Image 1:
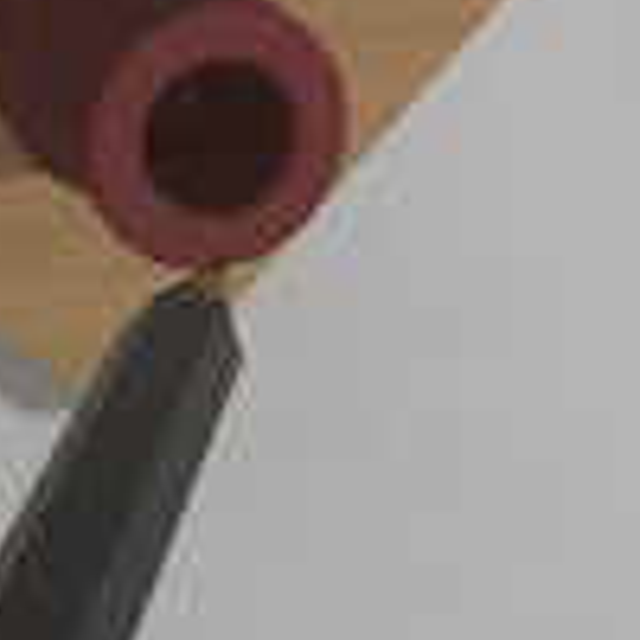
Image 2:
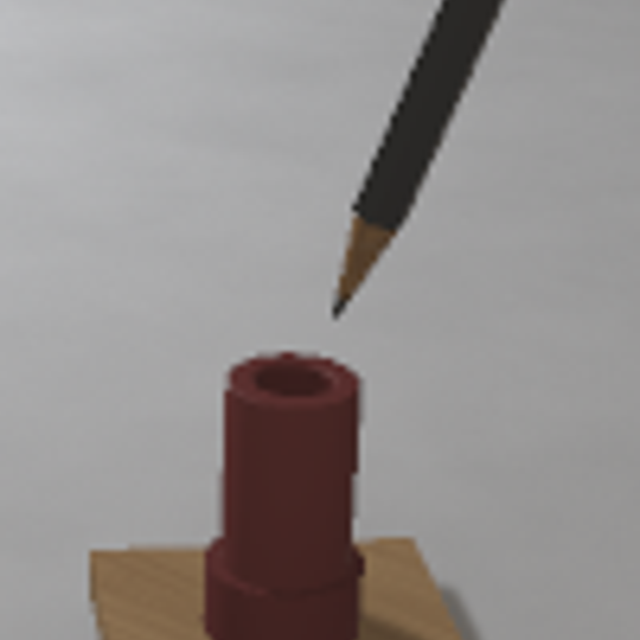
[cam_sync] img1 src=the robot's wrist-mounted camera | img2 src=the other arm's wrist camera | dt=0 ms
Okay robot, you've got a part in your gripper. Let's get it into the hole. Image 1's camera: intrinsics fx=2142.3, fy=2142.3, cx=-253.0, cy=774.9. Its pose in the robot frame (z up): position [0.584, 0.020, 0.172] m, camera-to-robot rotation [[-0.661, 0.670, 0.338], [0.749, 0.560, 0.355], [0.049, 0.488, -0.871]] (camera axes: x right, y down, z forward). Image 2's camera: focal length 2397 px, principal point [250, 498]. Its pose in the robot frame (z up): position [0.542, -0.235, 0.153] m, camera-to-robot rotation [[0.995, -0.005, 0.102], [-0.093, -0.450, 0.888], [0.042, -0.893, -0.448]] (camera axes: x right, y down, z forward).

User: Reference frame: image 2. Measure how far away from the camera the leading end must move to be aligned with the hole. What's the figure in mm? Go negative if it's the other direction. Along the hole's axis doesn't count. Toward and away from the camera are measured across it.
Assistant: -4.5
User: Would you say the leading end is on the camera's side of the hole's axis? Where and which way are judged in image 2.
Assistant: no
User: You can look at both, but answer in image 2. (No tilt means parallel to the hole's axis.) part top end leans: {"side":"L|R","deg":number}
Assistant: {"side":"R","deg":17}
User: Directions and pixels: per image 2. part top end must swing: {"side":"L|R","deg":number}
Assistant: {"side":"L","deg":17}
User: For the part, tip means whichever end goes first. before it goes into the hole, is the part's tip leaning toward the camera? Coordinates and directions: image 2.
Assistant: no
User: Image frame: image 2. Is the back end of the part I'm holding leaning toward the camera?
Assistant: Yes.
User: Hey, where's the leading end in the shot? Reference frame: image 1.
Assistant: [220, 262]
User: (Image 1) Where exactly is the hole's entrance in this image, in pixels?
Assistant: [217, 140]
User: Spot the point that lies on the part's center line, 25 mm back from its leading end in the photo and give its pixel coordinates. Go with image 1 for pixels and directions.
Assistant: [166, 376]
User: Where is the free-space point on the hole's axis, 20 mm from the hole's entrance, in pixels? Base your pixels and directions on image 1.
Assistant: [291, 211]
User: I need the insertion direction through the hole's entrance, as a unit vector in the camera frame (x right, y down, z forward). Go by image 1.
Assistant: [-0.05, -0.49, 0.87]
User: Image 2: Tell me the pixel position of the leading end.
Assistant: [334, 318]
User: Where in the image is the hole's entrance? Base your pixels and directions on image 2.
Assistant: [294, 379]
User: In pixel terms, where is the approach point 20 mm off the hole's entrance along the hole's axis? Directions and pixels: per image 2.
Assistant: [301, 247]
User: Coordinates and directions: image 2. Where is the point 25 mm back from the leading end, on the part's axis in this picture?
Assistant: [395, 178]
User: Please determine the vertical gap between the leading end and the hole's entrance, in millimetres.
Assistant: 7.8
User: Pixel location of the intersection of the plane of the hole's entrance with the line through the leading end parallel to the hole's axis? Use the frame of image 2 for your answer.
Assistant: [330, 368]
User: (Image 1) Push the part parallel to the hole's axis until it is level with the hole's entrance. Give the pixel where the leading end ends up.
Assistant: [195, 232]
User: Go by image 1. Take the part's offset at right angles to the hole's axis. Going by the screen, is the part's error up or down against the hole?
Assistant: The error is down on the screen.
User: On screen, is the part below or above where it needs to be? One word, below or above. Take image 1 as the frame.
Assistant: below
